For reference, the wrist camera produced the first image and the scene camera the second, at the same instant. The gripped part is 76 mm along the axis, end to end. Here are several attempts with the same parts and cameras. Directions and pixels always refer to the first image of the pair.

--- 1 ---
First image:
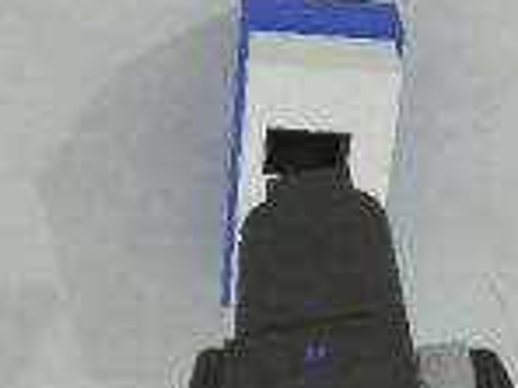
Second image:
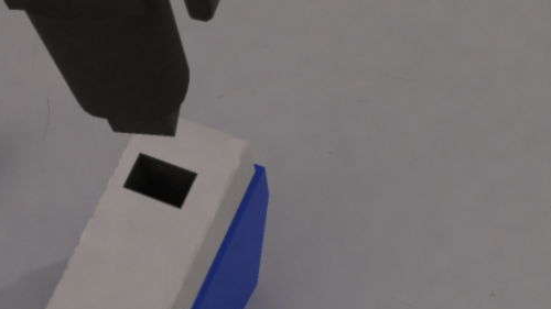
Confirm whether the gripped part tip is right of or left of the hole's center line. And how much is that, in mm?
0.6 mm right
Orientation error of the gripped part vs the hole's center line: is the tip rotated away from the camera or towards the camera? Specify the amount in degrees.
0.0°
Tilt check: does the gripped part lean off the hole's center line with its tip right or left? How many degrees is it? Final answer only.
0.0°
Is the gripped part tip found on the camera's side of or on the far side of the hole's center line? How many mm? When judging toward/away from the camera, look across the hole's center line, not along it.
5.9 mm to the camera's side
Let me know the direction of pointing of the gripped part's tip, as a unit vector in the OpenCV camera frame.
[0.00, -0.44, 0.90]

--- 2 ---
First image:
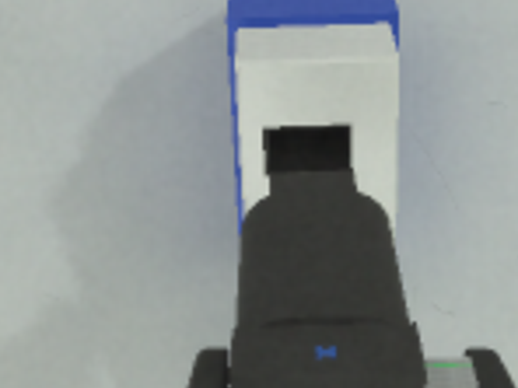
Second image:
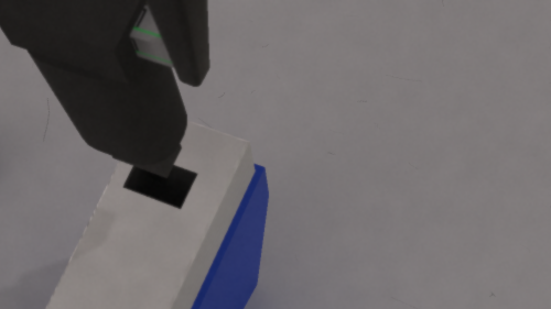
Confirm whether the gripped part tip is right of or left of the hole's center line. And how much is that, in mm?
0.3 mm right
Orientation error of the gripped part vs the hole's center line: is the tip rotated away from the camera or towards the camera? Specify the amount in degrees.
0.0°
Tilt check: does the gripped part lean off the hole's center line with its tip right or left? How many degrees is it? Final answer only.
0.3° right
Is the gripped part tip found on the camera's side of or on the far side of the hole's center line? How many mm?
0.2 mm to the far side
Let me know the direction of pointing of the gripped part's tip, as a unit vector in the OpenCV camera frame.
[0.00, -0.44, 0.90]
